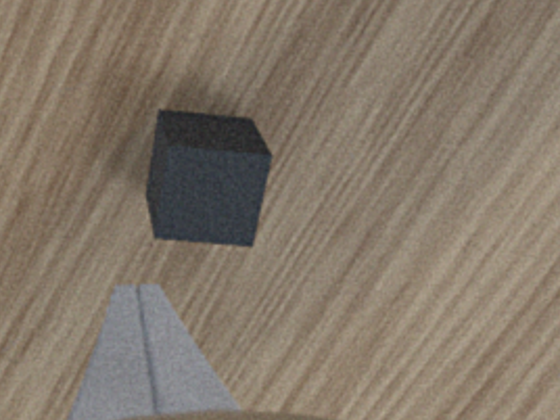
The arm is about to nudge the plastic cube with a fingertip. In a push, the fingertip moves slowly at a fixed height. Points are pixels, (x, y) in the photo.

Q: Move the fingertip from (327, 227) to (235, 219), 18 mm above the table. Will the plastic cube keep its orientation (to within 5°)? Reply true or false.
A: false
